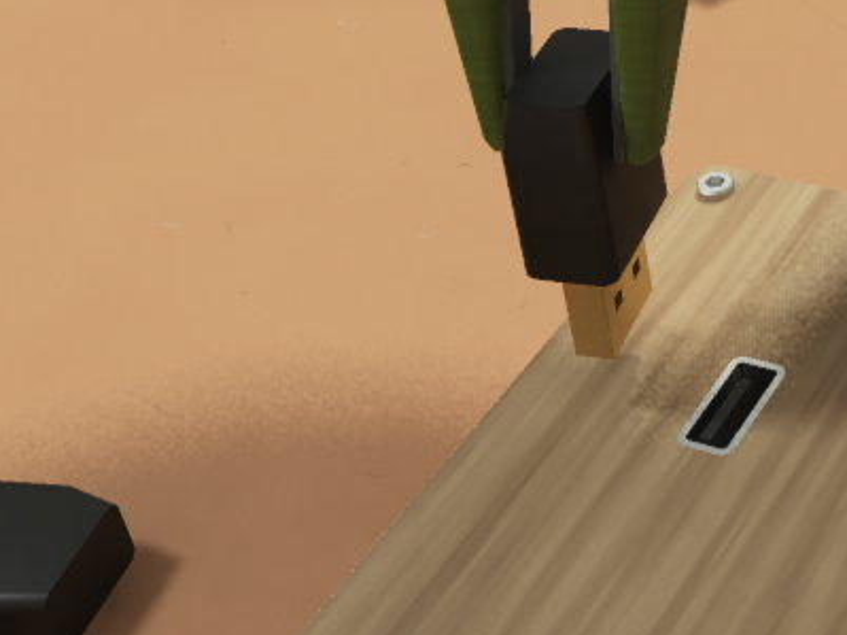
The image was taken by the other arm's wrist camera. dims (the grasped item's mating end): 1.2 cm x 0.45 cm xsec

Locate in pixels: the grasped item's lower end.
(615, 322)

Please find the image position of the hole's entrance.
(732, 404)

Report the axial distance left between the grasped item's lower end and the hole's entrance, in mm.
7 mm

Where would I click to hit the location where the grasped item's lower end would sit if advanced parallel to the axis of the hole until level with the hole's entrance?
(625, 372)

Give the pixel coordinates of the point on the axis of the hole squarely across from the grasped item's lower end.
(724, 353)

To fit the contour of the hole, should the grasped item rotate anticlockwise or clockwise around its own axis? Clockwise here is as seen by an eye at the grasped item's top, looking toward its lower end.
clockwise

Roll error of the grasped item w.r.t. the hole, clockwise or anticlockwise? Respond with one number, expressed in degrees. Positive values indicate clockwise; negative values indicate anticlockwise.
-10.1

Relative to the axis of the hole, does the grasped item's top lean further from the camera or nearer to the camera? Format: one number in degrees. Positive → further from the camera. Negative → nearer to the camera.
0.7

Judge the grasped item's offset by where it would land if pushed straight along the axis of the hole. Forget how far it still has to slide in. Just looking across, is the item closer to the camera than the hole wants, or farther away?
farther away

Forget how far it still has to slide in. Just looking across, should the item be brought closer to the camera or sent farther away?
closer

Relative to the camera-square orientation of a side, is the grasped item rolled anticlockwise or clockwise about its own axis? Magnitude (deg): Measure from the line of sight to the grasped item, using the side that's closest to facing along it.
clockwise, 27.9°

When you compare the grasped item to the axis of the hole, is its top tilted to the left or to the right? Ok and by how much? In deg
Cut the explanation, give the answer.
right, 0.8°

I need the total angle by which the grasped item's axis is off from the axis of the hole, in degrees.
1.1°
